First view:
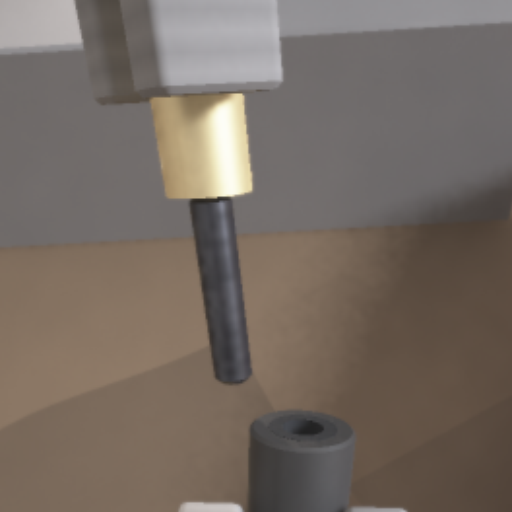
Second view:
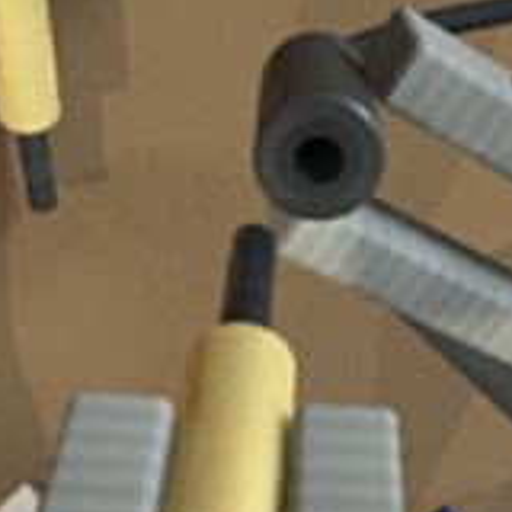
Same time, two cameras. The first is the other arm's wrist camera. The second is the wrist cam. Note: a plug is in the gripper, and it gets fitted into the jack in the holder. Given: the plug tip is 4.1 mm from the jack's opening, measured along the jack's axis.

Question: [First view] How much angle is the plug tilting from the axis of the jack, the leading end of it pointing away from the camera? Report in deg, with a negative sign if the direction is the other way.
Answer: 2
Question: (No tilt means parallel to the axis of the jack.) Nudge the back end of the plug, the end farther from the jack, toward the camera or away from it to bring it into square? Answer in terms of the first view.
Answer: Away from it
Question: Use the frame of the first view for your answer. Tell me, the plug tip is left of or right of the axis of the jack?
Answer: Left
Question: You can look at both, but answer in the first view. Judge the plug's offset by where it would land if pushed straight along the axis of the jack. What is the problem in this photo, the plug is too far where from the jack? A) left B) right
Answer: A
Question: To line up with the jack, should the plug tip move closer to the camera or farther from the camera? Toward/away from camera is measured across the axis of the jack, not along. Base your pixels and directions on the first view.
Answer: Closer
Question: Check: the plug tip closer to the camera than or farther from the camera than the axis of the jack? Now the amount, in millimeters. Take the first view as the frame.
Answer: Farther, 2.3 mm
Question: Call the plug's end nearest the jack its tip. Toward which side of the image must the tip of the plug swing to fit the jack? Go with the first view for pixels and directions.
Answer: Left
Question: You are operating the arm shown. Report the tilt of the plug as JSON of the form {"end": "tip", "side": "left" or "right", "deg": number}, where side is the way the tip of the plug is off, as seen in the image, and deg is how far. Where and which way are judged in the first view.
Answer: {"end": "tip", "side": "right", "deg": 8}
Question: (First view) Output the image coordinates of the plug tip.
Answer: (234, 380)
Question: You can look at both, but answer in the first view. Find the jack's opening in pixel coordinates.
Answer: (303, 427)
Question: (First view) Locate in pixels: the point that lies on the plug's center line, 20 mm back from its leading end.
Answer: (206, 168)
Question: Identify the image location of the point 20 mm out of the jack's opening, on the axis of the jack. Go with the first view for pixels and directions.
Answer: (317, 225)
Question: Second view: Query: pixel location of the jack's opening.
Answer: (319, 160)
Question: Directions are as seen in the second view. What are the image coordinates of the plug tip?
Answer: (254, 239)
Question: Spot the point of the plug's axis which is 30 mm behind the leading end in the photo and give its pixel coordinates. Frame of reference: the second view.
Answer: (227, 480)
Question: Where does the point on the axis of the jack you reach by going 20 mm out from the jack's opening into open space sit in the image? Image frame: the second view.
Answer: (323, 254)
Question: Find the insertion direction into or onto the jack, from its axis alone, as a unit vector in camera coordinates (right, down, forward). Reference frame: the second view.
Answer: [0.01, -0.53, 0.85]
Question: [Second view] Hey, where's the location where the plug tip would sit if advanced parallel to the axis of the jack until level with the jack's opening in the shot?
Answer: (256, 222)
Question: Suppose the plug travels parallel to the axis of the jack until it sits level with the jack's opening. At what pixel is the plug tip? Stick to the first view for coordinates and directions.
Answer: (233, 416)
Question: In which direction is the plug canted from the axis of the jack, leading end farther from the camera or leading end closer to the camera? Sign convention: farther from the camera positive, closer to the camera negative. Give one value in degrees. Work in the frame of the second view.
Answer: -8
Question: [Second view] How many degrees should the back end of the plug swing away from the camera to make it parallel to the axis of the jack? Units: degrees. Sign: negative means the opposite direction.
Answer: -8
